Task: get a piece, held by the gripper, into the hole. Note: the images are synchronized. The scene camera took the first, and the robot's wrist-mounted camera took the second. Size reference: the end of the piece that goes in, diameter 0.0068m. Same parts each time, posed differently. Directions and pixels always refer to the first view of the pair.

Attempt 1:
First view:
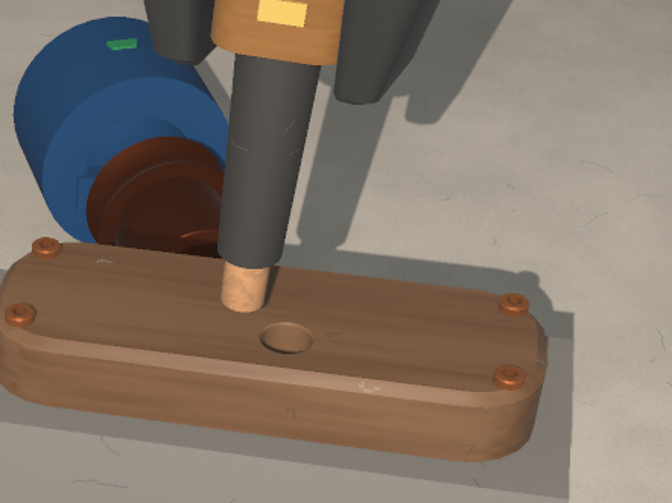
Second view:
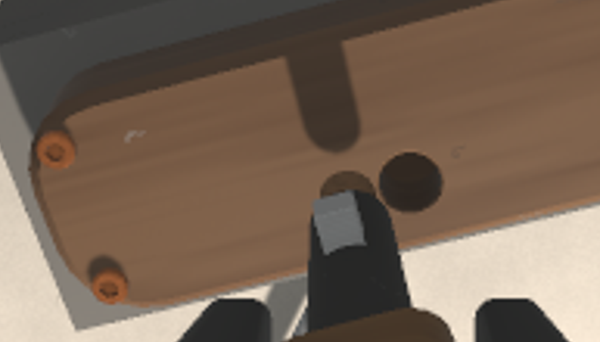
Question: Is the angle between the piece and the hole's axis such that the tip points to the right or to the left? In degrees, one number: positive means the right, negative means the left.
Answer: -3
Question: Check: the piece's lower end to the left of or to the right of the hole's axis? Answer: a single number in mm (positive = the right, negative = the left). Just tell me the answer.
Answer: -7.1
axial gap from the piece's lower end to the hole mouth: 4.5 mm

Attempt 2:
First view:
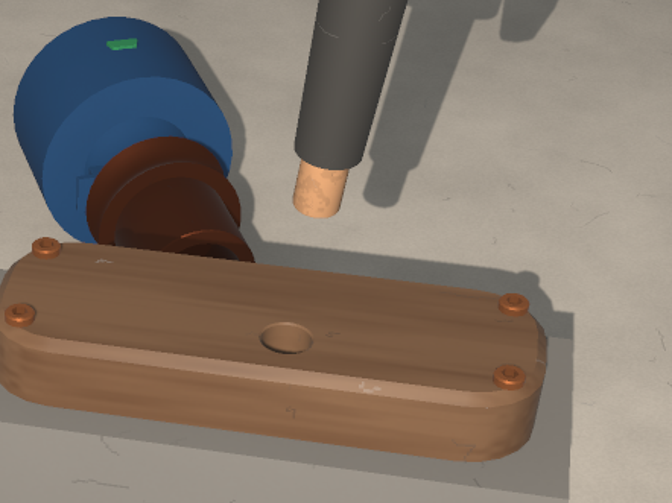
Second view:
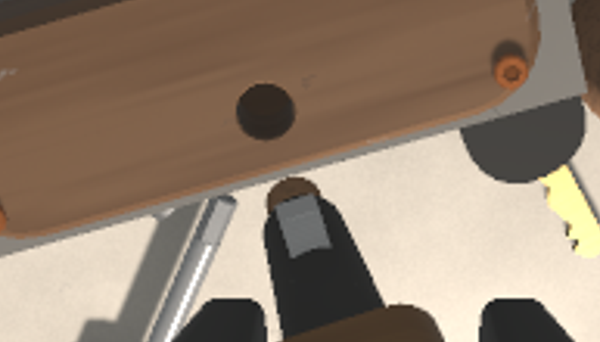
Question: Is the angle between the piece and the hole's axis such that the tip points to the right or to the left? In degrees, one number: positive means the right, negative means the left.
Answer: -5
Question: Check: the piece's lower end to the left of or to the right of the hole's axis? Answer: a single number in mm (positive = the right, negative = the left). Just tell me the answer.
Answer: 2.1
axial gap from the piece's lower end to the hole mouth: 25.1 mm

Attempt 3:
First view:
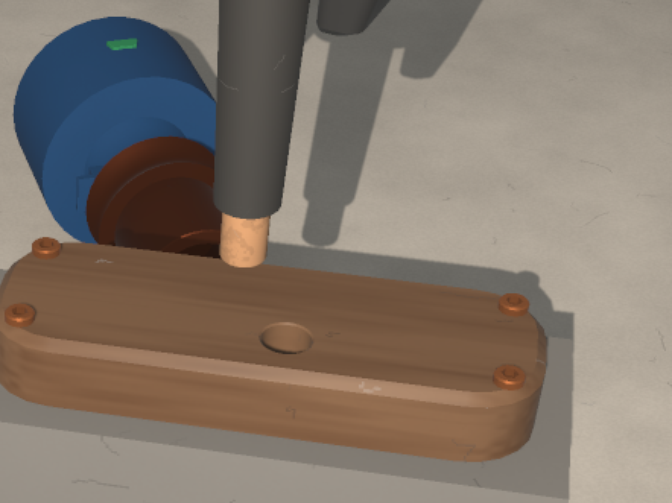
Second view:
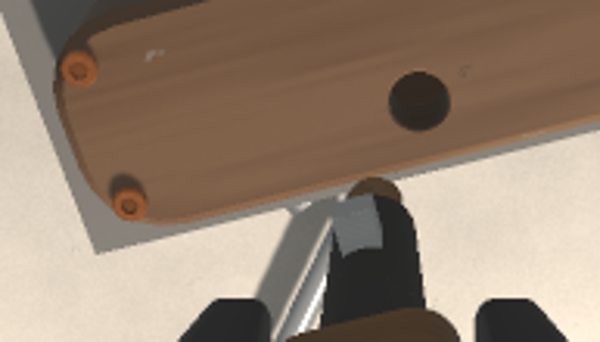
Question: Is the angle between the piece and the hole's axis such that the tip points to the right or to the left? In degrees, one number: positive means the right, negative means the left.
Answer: 0
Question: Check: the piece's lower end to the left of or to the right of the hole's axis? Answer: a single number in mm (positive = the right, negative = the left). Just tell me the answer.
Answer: -7.5
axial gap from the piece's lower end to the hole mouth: 16.8 mm

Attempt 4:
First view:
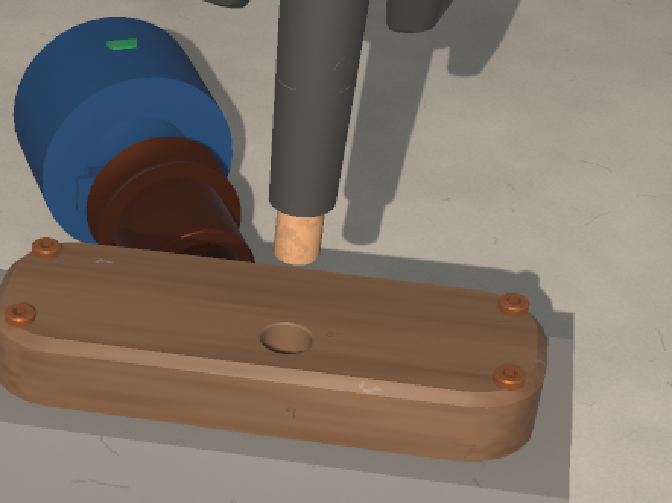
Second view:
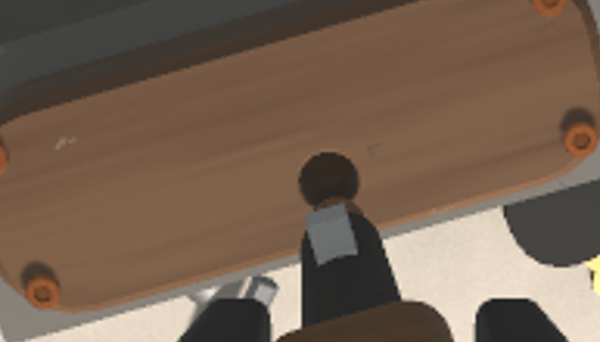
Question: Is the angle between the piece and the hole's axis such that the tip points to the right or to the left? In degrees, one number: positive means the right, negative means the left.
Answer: 0
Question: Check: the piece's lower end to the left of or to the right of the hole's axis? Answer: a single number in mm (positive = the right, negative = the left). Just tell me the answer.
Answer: 0.1
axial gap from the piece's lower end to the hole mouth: 15.2 mm
